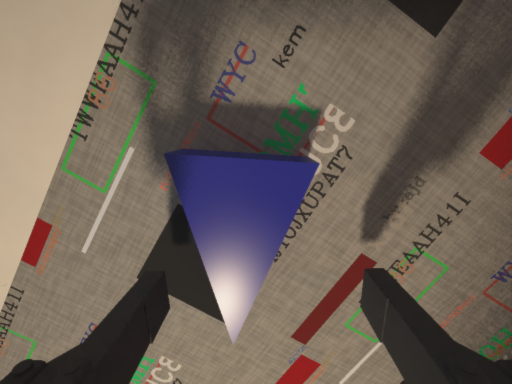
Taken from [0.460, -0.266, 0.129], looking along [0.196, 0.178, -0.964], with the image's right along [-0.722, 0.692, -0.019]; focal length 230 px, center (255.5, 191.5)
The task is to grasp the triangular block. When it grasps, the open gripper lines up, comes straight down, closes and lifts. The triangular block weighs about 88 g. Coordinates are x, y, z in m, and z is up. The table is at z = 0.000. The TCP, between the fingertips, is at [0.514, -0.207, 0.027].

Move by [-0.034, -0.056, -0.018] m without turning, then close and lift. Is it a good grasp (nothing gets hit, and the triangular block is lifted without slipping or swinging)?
Yes.
